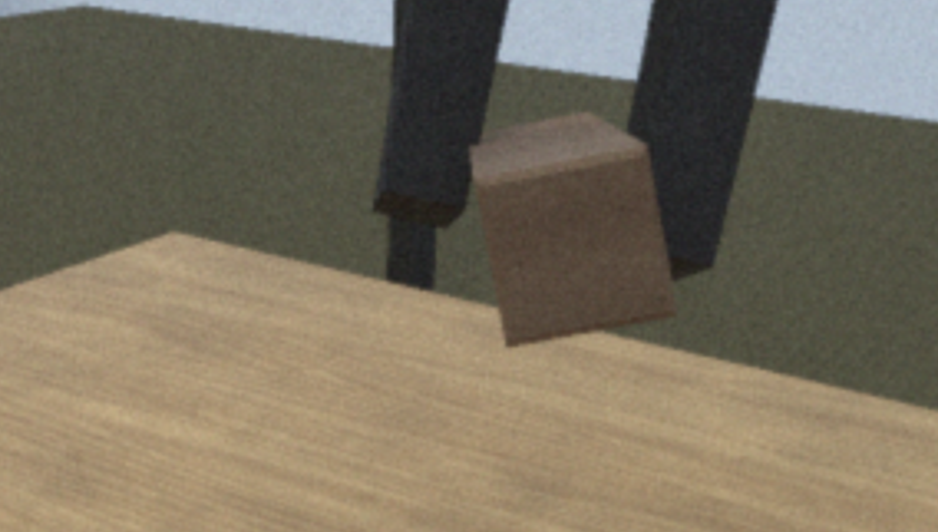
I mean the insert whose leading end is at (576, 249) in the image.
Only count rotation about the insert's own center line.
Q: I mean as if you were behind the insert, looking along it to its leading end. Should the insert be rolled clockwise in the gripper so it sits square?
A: no
